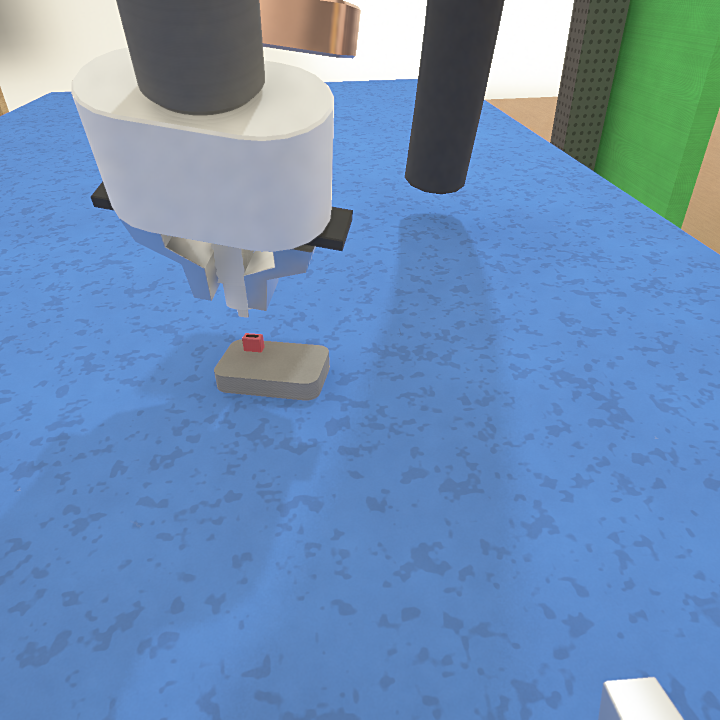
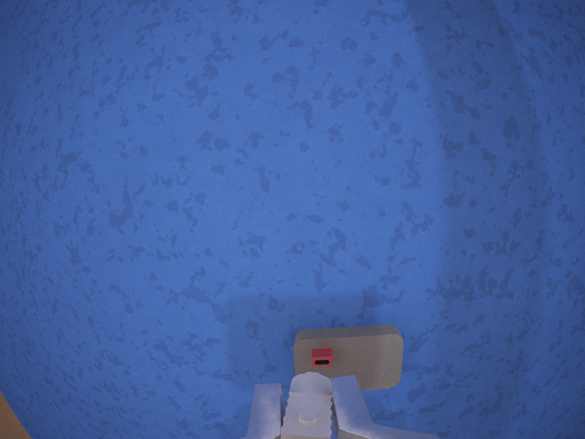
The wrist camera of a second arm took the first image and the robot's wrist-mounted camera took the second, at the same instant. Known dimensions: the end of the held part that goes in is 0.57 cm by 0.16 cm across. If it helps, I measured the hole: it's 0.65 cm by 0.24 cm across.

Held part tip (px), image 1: (243, 316)
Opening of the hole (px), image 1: (252, 336)
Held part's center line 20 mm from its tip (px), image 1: (238, 279)
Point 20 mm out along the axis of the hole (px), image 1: (247, 301)
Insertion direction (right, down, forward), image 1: [0.02, 0.82, 0.57]
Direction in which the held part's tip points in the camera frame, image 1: [0.02, 0.82, 0.57]
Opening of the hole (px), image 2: (322, 362)
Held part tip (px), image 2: (312, 373)
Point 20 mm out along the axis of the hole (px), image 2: (320, 389)
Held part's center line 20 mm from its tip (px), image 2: (309, 404)
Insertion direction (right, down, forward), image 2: [0.12, -0.12, 0.98]
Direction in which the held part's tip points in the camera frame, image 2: [0.12, -0.12, 0.98]
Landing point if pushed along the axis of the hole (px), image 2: (314, 360)
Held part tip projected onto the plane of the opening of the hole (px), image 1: (246, 334)

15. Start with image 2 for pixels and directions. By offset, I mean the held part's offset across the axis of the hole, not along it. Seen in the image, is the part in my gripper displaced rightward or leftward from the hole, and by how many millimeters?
Leftward, 4 mm

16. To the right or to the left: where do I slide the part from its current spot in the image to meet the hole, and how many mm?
To the right, 4 mm

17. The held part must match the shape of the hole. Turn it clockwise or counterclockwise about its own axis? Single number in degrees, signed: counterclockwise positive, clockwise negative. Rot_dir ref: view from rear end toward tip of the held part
+7

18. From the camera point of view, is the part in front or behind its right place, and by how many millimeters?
In front, 1 mm

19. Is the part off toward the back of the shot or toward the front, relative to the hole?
Toward the front

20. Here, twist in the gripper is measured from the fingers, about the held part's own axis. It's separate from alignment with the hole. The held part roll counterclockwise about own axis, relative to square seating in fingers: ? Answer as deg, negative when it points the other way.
-8

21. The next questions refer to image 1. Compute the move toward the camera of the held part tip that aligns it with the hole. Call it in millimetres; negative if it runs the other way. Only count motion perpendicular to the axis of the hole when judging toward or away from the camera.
+3

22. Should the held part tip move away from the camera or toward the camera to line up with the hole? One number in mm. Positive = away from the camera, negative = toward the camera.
-3

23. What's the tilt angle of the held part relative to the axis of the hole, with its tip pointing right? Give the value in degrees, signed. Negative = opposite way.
0
